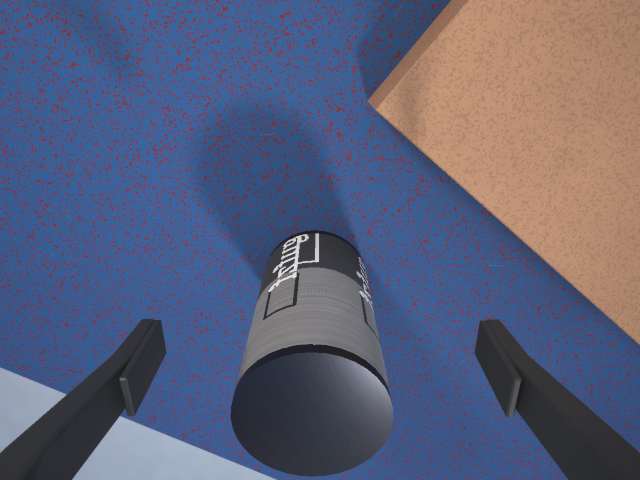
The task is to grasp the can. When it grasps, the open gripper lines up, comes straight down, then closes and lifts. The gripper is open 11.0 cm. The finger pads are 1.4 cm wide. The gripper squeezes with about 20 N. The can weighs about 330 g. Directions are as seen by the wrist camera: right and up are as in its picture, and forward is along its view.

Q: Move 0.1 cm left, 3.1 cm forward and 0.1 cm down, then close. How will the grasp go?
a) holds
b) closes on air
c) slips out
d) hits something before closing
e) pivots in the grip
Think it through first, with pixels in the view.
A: Open fingertips: (187, 322) and (448, 323)
Their height above the table: 10.1 cm
Way in: clear.
The fingers overlap it by 2.1 cm from their tips.
They meet a corner or a slope.
That's too steep for friction to hold.
Answer: c

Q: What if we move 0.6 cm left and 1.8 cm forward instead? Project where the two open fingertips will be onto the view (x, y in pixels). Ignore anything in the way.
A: (164, 326) and (444, 326)

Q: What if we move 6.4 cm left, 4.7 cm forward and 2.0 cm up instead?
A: (59, 269) and (300, 270)
